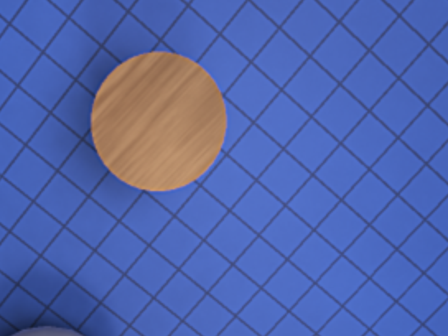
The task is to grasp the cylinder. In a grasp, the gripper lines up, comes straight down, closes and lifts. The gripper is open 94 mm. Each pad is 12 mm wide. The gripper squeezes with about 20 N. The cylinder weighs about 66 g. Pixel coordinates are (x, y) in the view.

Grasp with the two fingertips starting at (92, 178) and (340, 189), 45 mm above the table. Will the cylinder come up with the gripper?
No.
